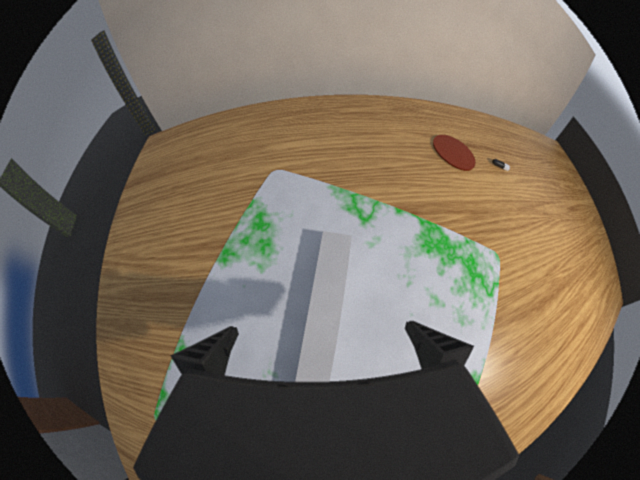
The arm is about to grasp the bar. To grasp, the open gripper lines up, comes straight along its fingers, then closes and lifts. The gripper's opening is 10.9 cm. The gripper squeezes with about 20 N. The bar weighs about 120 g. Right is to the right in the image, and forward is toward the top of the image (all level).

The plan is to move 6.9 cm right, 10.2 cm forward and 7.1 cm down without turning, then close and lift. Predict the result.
A finger hits the bar on the way in.

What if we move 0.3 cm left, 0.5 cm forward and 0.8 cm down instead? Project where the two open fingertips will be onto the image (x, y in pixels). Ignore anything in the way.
(238, 323) and (396, 319)

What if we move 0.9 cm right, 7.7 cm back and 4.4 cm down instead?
(268, 414) and (396, 408)
